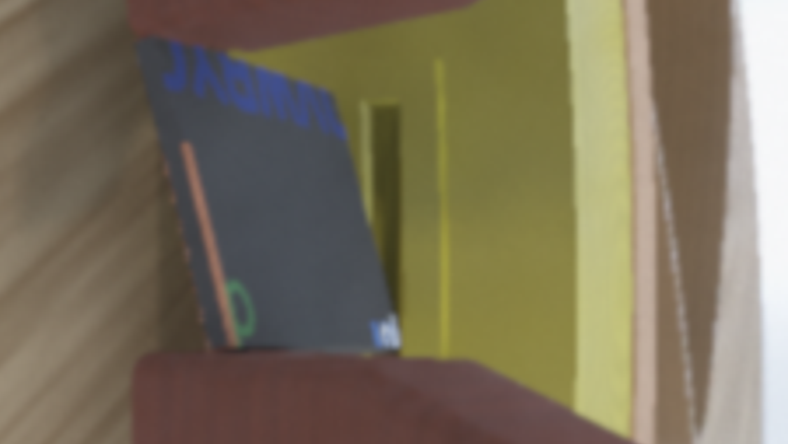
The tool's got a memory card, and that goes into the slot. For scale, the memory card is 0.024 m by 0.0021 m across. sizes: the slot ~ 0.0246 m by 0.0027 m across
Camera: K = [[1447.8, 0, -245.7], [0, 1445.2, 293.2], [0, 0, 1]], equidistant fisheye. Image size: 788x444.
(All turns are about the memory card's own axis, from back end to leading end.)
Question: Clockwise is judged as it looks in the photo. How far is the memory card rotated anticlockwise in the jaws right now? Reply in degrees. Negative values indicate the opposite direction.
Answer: 16

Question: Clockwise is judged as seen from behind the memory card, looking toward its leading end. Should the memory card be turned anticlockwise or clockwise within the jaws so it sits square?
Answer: clockwise
